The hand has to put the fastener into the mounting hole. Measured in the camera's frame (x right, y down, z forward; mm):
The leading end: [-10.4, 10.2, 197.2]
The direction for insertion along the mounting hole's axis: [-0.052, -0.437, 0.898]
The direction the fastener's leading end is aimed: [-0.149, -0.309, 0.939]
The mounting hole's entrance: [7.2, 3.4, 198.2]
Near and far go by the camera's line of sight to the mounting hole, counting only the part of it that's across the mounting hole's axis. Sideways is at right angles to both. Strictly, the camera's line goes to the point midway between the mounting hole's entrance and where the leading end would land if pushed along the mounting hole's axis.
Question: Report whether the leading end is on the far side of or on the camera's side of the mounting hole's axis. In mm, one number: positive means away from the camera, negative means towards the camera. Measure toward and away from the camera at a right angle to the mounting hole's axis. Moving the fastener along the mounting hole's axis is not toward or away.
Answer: 4

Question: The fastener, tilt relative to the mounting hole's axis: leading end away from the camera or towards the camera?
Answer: away

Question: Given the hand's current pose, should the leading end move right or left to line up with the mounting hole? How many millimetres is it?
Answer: 18 mm right

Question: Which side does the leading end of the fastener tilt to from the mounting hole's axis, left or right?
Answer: left
